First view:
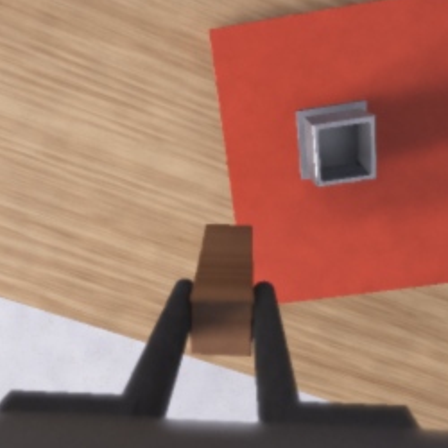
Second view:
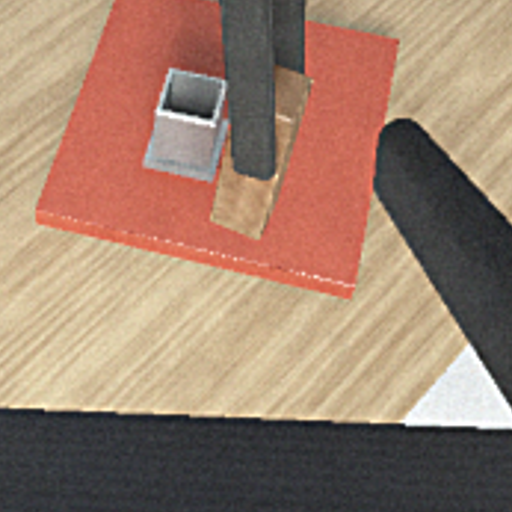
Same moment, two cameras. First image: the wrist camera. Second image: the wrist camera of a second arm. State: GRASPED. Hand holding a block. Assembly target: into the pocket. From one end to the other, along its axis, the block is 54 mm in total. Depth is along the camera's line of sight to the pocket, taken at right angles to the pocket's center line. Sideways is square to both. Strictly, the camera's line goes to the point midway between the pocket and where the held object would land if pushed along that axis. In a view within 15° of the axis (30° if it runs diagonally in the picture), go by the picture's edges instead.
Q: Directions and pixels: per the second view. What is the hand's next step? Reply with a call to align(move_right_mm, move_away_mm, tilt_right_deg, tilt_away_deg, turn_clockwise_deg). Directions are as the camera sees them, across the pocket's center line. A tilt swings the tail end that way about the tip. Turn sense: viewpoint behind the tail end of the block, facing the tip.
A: align(-19.2, 40.0, -2, 2, -9)
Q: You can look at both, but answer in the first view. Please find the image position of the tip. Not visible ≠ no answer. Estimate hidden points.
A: (228, 246)
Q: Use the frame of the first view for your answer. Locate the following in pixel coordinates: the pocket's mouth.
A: (345, 152)
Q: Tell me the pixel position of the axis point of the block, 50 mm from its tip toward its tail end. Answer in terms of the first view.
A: (221, 322)
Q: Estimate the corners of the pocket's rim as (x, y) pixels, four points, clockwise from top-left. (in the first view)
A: (317, 129), (371, 121), (372, 174), (320, 182)
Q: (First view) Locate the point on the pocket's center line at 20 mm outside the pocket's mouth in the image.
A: (359, 165)
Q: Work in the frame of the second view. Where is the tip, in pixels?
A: (243, 211)
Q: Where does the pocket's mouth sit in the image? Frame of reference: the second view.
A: (192, 95)
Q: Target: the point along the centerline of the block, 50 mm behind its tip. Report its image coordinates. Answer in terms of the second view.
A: (272, 98)
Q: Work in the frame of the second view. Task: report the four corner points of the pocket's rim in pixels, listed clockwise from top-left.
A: (173, 71), (223, 82), (212, 120), (161, 109)
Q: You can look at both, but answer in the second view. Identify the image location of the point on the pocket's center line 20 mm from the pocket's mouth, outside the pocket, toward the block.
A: (197, 49)
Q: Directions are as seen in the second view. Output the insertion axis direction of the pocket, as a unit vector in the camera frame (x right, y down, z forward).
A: [0.00, 0.57, 0.82]
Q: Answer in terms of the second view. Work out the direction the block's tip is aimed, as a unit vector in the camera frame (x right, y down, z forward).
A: [-0.02, 0.54, 0.84]
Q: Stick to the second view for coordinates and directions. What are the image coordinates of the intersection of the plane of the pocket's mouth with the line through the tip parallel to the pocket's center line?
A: (242, 216)
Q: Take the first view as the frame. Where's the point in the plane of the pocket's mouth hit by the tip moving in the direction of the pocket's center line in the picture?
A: (228, 243)
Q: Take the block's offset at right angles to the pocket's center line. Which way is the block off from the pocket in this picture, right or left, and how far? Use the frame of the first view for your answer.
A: Left, 42 mm
